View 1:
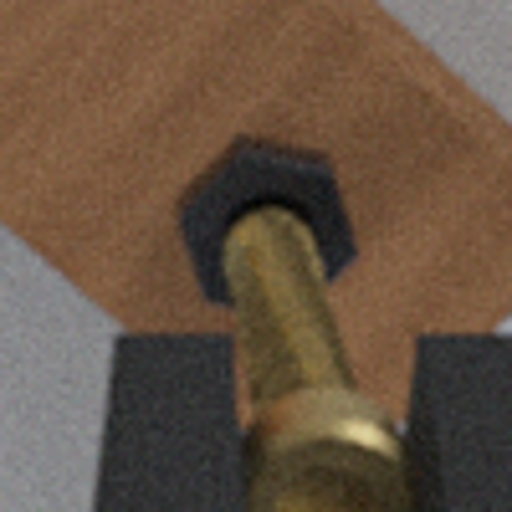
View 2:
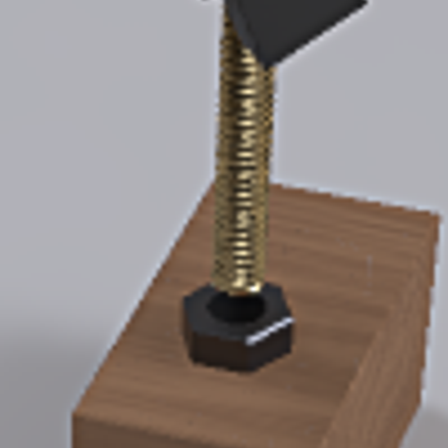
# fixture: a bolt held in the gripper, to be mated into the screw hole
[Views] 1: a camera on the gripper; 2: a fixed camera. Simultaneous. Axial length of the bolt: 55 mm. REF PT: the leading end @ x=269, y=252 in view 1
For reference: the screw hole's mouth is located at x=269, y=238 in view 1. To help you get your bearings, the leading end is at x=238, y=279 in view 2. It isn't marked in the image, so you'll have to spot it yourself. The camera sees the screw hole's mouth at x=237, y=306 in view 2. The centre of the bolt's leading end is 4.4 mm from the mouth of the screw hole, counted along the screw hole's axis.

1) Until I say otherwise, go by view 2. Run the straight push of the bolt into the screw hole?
Yes. It's lined up and straight, so guide it straight in.
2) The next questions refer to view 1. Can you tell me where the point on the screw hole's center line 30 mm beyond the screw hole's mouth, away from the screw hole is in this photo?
x=297, y=356
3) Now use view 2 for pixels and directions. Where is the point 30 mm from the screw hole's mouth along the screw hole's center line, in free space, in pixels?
x=245, y=122
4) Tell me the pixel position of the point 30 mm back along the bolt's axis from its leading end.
x=246, y=92
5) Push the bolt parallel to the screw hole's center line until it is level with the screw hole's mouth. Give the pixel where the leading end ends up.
x=237, y=305
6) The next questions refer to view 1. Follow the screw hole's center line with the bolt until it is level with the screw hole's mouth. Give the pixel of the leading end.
x=265, y=237
